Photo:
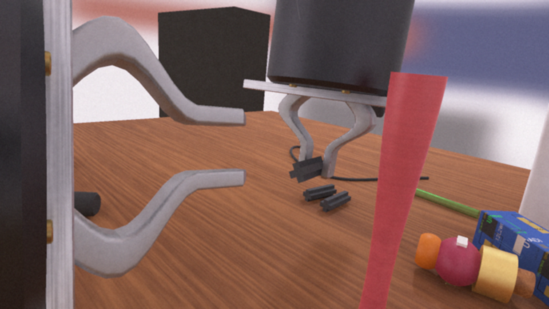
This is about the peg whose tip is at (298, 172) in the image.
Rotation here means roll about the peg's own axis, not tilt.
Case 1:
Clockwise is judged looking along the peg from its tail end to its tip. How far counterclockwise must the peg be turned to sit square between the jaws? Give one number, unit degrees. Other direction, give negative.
29

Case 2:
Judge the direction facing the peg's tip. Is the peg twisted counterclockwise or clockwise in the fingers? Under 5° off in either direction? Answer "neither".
Counterclockwise

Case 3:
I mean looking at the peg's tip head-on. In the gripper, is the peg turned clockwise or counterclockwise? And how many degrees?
Counterclockwise, 29°

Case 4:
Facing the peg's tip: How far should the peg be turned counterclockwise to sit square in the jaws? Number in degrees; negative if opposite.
-29
